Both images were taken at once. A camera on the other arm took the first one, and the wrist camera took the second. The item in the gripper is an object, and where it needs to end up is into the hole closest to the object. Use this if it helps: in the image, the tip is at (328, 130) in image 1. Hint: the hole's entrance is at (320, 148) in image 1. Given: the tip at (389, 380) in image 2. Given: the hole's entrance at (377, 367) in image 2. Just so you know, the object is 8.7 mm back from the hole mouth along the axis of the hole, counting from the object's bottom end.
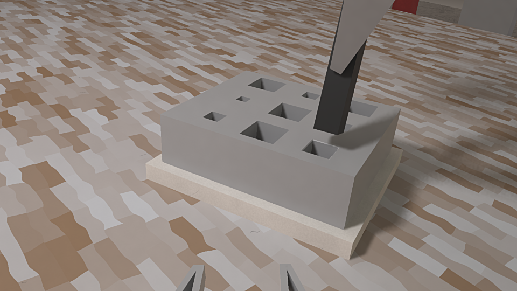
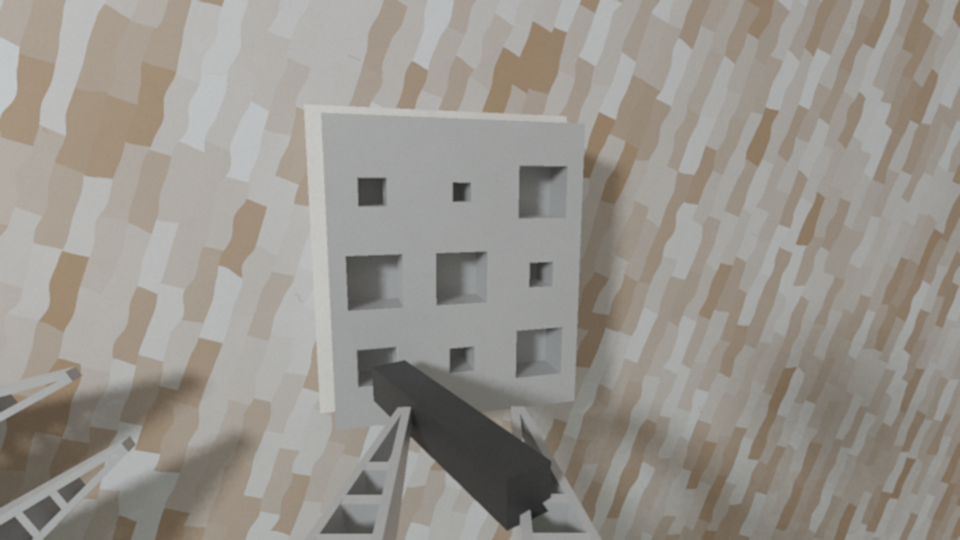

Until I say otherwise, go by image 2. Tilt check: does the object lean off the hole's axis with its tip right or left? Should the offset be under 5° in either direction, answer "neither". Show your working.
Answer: Tip at (389, 380)
50 mm back along its center line: (470, 446)
If it were straight, that would be at (410, 461)
The difference has a component of 62.0 px right
At about 4.29 px/mm, that's 62.0 / 4.29 = 14.5 mm
Its rear end leans asin(14.5 / 50) = 17° that way, so its tip points left
=> left
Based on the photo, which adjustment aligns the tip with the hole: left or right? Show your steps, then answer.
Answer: Tip at (389, 380), hole at (377, 367)
Gap along the axis ≈ 8.7 mm
Pushed straight in, it lands at (386, 370)
Its miss has a component of 7.9 px right
Scale that way ≈ 3.01 px/mm
Offset = 7.9 / 3.01 = 2.6 mm
=> left
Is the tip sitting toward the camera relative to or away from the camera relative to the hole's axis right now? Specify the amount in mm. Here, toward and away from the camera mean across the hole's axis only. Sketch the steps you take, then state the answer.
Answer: Image 2: tip at (389, 380), hole at (377, 367)
Image 1: tip at (328, 130), hole at (320, 148)
Let g be the gap along the axis, d the offset away from image 2's camera, and s the offset to the right in image 2
s ≈ 2.6 mm
In image 2 it looks 4.9 mm out along the axis: 0.35 g + 0.93 d - 0.02 s = 4.9
In image 1 it looks 8.8 mm out along the axis: 0.88 g - 0.05 d + 0.47 s = 8.8
Solving: g = 8.7 mm, d = 2.0 mm
=> away, 2.0 mm
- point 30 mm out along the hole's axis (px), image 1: (330, 88)
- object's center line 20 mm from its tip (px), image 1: (339, 87)
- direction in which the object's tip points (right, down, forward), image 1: [-0.20, 0.95, 0.22]
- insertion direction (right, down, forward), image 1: [-0.07, 0.88, 0.48]
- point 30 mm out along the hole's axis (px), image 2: (386, 404)
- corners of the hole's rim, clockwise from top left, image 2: (357, 350), (396, 347), (397, 383), (358, 387)
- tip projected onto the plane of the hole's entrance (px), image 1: (325, 147)
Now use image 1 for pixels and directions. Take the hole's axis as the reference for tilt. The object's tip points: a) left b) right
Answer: a
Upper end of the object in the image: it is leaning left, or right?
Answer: right
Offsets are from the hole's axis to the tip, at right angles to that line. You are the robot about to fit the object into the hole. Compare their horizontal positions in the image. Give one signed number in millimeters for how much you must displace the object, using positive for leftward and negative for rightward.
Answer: +2.3 mm
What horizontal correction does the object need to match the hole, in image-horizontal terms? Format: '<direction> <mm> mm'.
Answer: left 2.3 mm
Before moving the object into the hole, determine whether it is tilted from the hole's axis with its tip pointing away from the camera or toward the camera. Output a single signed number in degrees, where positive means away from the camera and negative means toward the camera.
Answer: -16
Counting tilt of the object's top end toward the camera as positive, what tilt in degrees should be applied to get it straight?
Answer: 16°
